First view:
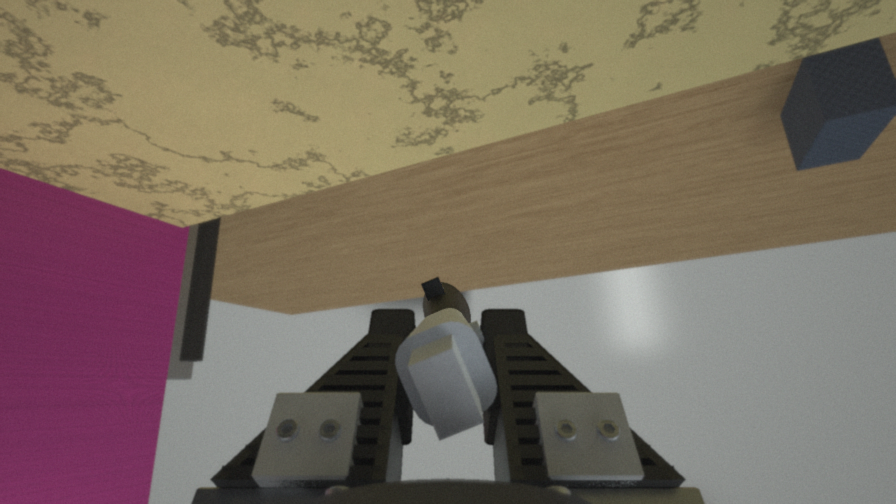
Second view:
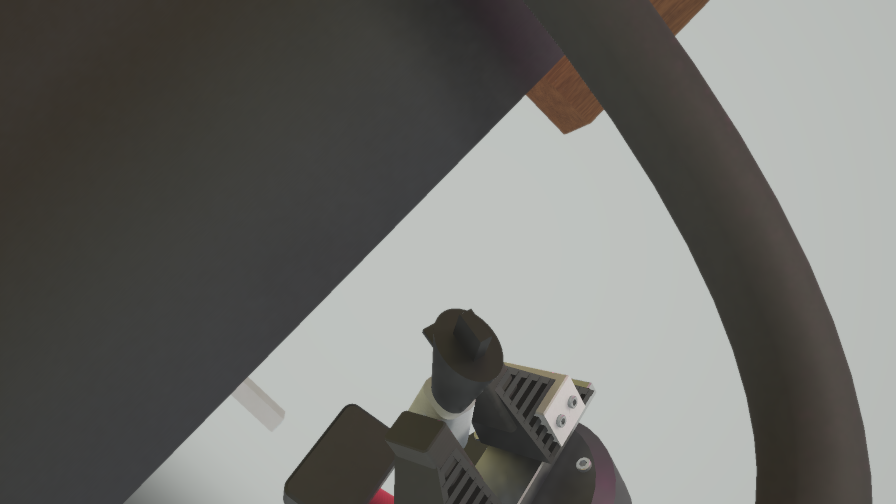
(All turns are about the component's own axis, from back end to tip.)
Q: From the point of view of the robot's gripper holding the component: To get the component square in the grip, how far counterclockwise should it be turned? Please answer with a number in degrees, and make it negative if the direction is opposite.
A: -23
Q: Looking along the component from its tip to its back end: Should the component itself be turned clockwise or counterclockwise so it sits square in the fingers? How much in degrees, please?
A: counterclockwise, 23 deg
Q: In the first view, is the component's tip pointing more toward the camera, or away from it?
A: away
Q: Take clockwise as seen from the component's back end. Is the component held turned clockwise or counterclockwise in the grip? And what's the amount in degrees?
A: counterclockwise, 23 deg
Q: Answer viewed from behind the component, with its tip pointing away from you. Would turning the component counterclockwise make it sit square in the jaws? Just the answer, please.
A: no
